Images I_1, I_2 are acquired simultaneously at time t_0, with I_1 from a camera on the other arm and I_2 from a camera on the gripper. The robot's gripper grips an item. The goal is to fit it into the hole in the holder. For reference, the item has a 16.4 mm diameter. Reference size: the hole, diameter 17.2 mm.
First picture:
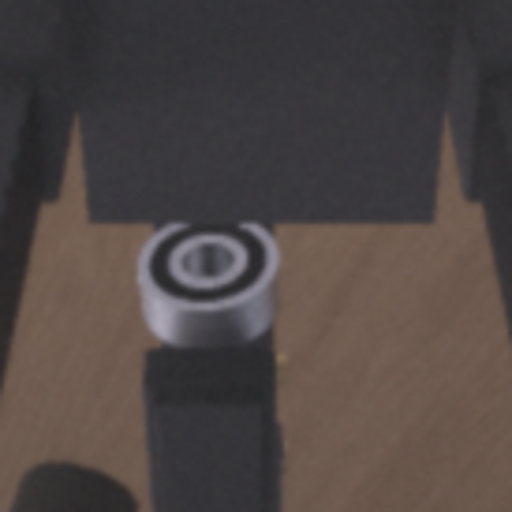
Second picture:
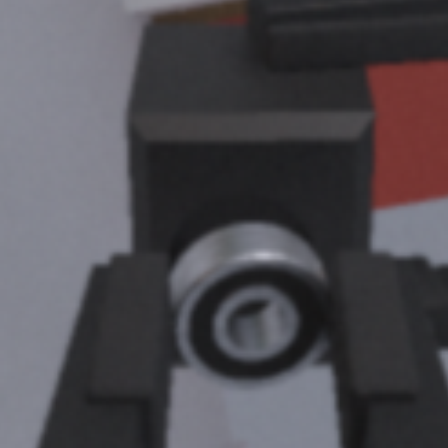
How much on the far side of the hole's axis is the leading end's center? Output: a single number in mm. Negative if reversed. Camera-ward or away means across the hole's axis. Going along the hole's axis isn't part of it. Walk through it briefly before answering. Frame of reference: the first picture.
The first picture: leading end at (208, 260), hole at (266, 128)
The second picture: leading end at (246, 292), hole at (241, 258)
Let g be the gap along the axis, d the offset away from the first picture's camera, and s the offset to the right in the first picture
s ≈ -6.7 mm
In the first picture it looks 15.2 mm out along the axis: 0.71 g - 0.71 d - 0.02 s = 15.2
In the second picture it looks 0.5 mm across the axis (right is positive): -1.0 d - 0.01 s = 0.5
Solving: g = 20.8 mm, d = -0.4 mm
=> -0.4
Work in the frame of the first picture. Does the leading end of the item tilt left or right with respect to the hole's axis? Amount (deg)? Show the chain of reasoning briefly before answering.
Leading end at (208, 260)
10 mm back along its center line: (214, 325)
If it were straight, that would be at (209, 316)
The difference has a component of 5.1 px right
At about 8.38 px/mm, that's 5.1 / 8.38 = 0.6 mm
Its back end leans asin(0.6 / 10) = 3° that way, so its leading end points left
=> left, 3°
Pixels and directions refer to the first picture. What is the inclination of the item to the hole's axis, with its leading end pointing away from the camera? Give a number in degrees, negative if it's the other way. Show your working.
Leading end at (208, 260)
10 mm back along its center line: (214, 325)
If it were straight, that would be at (209, 316)
The difference has a component of 10.5 px toward the camera
At about 6.88 px/mm, that's 10.5 / 6.88 = 1.5 mm
Its back end leans asin(1.5 / 10) = 9° that way, so its leading end points away from the camera
=> 9
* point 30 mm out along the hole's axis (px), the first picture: (265, 307)
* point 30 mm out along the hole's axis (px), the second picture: (240, 394)
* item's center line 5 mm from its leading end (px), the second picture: (253, 318)
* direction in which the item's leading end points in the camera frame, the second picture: [-0.16, -0.48, 0.86]
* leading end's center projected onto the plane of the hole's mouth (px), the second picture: (246, 207)
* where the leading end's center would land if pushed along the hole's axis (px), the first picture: (204, 132)
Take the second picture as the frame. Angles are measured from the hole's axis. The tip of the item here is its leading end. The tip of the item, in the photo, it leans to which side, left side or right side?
left
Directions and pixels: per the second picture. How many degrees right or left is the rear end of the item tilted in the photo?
9° right.
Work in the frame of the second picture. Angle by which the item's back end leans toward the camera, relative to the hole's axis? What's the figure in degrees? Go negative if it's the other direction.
-4
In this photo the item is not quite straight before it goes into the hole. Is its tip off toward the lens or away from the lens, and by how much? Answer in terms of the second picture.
Toward the lens, 4°
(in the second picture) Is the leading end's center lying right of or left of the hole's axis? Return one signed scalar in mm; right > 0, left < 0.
0.5
